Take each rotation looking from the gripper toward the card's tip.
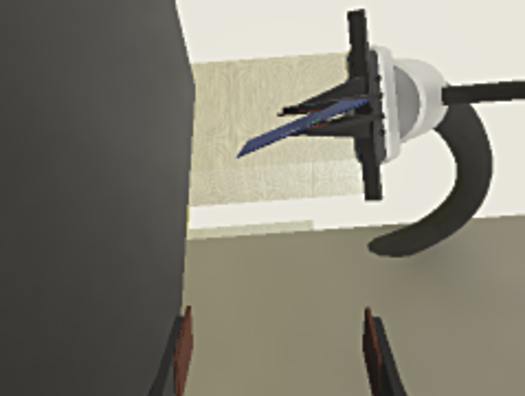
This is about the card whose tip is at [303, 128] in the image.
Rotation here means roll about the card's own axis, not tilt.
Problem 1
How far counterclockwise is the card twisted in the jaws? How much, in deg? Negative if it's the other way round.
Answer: -17
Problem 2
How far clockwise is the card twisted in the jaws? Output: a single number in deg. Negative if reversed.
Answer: 17
